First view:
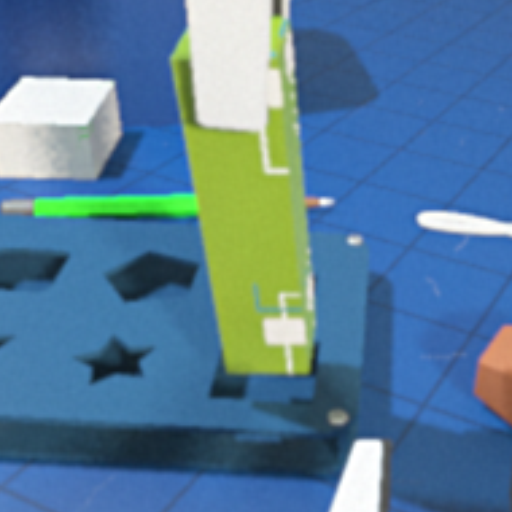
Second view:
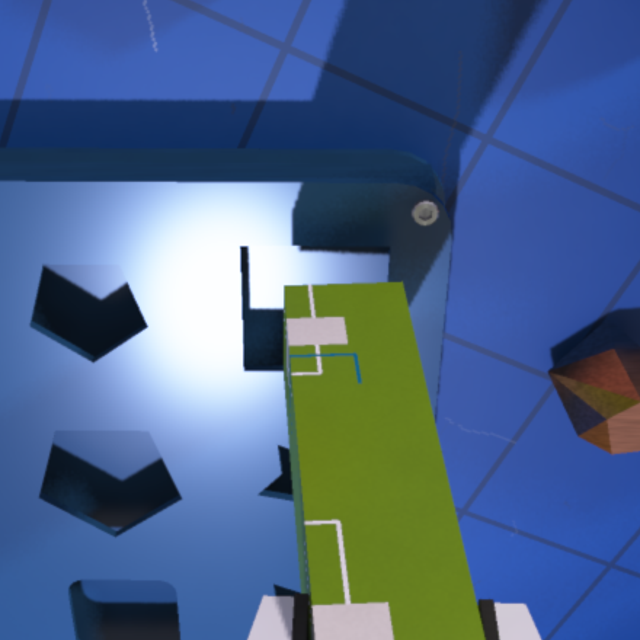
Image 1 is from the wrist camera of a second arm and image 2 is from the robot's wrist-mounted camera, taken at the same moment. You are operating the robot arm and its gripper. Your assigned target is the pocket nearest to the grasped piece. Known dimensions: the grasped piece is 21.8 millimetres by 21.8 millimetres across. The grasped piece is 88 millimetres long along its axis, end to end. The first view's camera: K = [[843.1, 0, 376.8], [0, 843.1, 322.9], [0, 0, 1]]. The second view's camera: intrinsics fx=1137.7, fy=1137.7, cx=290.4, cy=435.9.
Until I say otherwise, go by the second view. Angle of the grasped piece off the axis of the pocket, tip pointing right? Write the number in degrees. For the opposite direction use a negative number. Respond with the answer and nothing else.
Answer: -4

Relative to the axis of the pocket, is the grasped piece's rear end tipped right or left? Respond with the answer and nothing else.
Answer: Right

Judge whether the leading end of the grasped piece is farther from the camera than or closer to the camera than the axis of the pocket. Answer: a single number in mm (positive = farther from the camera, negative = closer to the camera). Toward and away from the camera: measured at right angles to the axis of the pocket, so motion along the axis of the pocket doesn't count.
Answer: -2.6

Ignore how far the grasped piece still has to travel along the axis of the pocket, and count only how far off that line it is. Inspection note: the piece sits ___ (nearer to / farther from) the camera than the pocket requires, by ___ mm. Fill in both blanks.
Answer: Nearer to, 2.6 mm

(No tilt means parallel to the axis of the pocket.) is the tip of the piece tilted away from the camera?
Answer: no
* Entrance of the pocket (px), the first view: (266,368)
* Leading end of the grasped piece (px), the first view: (273,348)
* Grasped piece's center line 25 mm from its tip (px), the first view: (263,275)
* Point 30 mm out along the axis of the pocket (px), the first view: (263,281)
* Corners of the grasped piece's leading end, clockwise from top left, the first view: (242,325), (312,325), (305,373), (231,373)
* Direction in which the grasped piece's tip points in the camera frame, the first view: [0.02, 0.78, 0.63]
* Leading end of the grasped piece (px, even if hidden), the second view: (340,329)
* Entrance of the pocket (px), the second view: (314,311)
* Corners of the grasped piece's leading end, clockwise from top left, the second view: (287,286), (397,283), (390,369), (287,373)
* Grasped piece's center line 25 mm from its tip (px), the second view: (353,414)
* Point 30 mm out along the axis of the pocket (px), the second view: (314,398)
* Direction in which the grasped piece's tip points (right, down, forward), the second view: [-0.05, -0.66, 0.75]
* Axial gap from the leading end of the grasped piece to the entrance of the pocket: 11.2 mm
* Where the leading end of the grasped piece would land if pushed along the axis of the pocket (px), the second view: (339,299)
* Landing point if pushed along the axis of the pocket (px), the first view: (273,379)
